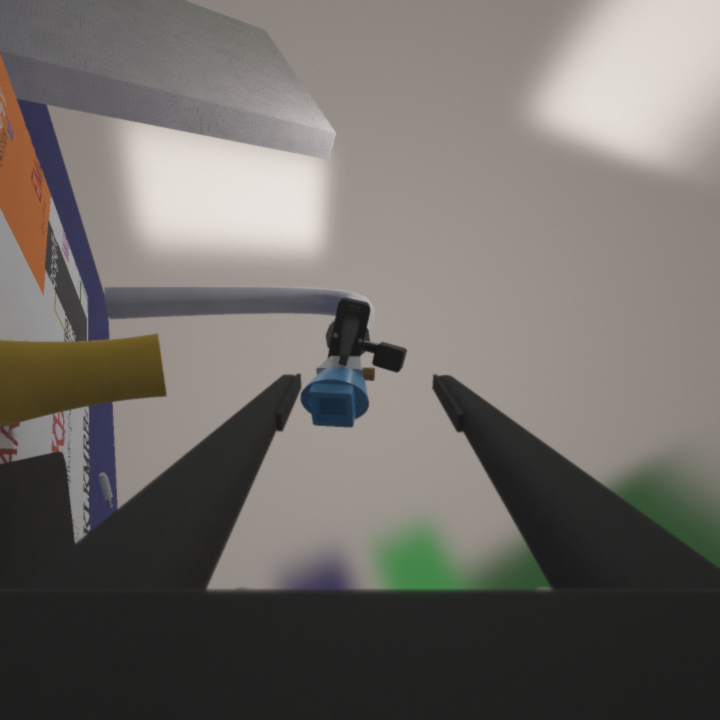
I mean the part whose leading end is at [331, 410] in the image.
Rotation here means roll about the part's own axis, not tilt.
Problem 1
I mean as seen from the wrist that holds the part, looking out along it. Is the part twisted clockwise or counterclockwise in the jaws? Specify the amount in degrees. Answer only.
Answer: Clockwise, 13 degrees
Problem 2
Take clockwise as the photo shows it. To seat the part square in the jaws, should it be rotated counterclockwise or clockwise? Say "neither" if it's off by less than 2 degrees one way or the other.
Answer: Clockwise
